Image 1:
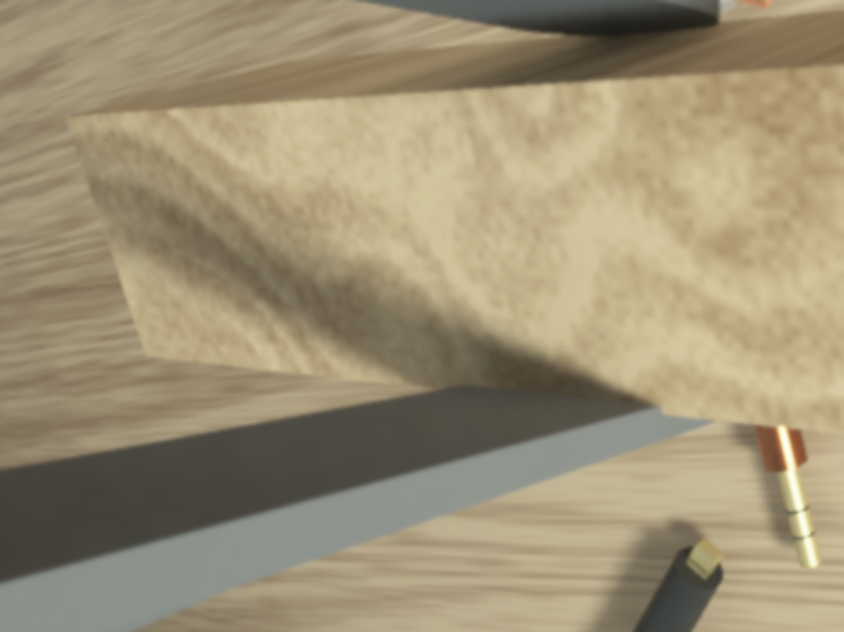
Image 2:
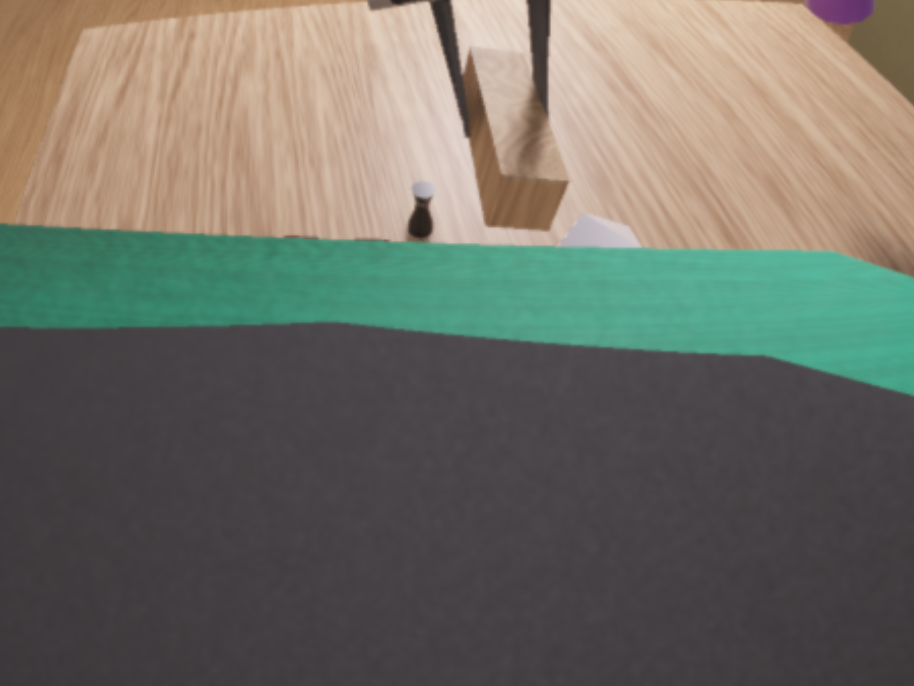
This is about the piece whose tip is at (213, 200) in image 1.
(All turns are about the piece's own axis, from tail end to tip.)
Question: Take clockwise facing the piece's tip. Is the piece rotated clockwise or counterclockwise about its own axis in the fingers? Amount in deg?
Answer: Clockwise, 18 degrees
